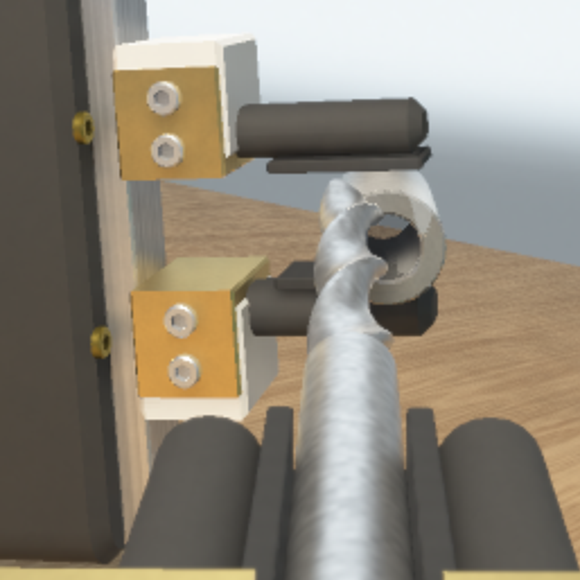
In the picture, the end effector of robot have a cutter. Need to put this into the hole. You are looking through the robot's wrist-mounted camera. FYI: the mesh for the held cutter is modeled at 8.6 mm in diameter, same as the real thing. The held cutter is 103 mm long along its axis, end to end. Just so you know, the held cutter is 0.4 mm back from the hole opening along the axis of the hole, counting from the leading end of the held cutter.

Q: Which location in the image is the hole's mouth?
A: (387, 248)
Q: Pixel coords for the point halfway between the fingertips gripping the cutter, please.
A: (349, 474)
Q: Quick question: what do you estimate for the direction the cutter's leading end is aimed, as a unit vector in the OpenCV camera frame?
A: [0.01, -0.18, 0.98]
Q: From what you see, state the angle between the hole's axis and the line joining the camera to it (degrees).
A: 14°
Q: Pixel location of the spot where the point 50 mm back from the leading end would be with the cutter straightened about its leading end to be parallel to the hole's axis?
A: (350, 307)
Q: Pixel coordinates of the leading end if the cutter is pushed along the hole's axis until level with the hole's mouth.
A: (351, 202)
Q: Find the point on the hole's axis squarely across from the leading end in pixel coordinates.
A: (387, 249)
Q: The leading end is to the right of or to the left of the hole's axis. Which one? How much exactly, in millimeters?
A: Left, 5.1 mm
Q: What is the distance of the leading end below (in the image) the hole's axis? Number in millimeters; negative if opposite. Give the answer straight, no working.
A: -6.5
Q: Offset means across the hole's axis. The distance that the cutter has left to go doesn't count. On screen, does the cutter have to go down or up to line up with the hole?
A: Down
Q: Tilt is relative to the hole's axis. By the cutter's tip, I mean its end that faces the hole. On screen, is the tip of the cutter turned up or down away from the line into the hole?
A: up
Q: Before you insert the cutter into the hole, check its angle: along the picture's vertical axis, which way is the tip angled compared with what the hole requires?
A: Up
